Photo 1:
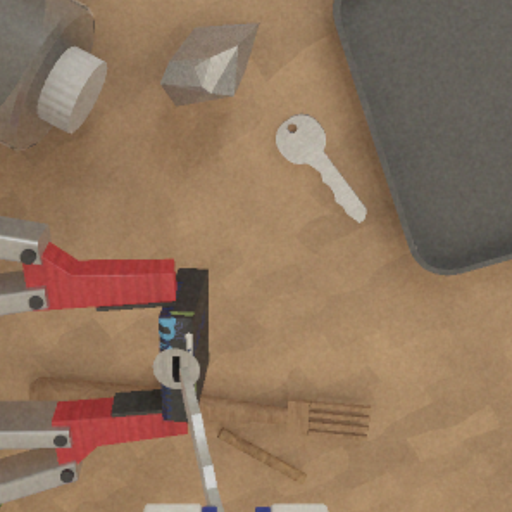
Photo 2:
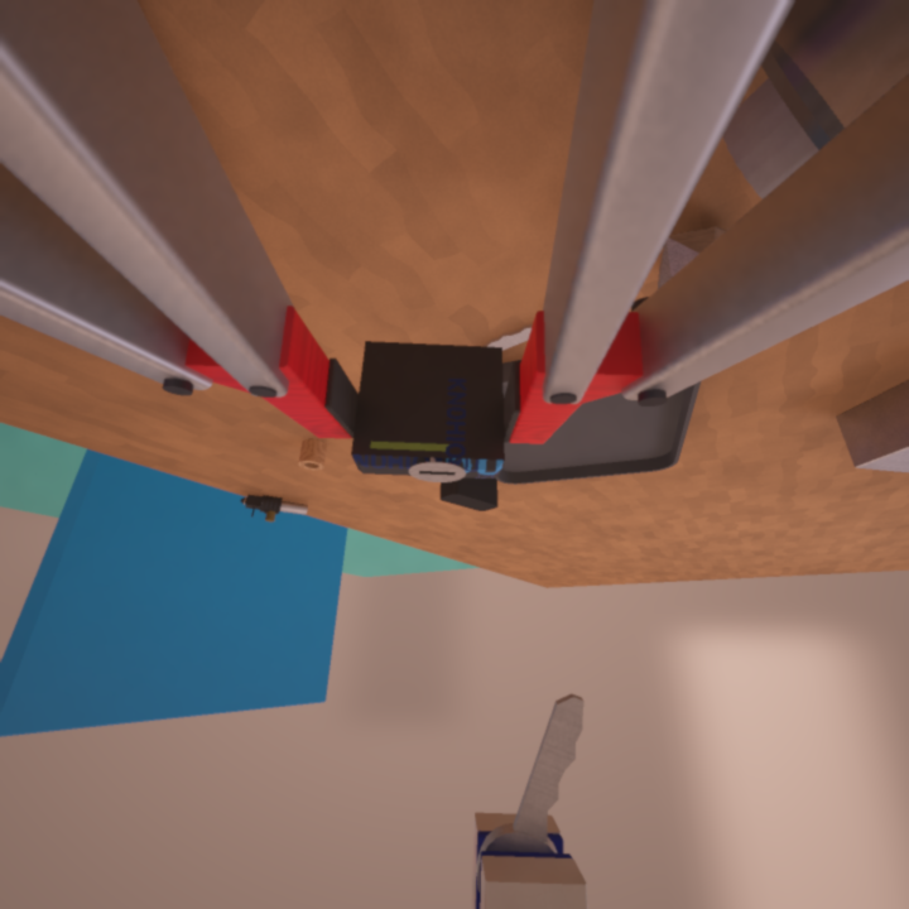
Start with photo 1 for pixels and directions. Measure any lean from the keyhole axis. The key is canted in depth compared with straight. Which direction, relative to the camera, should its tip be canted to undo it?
Away from the camera
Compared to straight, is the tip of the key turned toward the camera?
Yes
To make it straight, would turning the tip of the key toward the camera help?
No
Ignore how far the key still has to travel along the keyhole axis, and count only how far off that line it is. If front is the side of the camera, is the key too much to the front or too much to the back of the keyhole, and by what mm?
Too much to the front, 38.2 mm.
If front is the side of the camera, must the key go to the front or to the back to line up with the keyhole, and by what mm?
To the back, 38.2 mm.
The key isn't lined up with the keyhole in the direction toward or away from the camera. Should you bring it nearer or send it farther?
Farther
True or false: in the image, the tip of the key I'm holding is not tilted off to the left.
False
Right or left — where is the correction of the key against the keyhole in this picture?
Left
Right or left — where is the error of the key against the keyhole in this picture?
Right
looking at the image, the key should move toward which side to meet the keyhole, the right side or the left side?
the left side
